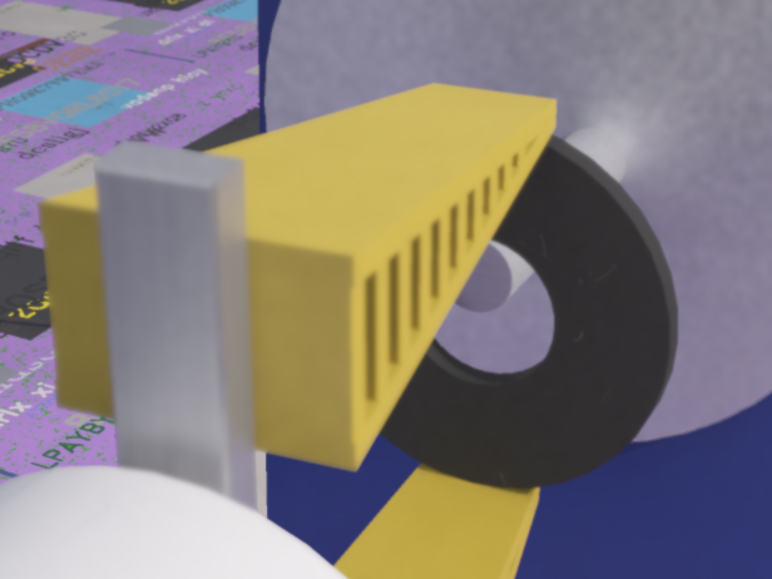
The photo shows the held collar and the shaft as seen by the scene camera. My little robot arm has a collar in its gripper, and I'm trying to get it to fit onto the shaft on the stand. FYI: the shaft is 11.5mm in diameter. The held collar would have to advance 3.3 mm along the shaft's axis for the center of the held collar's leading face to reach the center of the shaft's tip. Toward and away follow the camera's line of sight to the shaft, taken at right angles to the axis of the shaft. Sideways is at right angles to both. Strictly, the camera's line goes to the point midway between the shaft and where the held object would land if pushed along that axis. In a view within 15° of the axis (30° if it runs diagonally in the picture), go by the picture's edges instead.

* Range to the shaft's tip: 24.5 cm
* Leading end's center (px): x=489, y=300
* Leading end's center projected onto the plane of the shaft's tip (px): x=497, y=291
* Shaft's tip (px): x=474, y=275

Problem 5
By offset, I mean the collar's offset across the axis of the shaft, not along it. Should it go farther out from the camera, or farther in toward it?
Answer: Farther out from the camera, 0.8 mm.

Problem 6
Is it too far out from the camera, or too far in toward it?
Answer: Too far in toward the camera, 0.8 mm.
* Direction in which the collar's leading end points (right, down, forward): [0.43, -0.35, 0.83]
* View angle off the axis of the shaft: 32 degrees
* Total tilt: 0 degrees
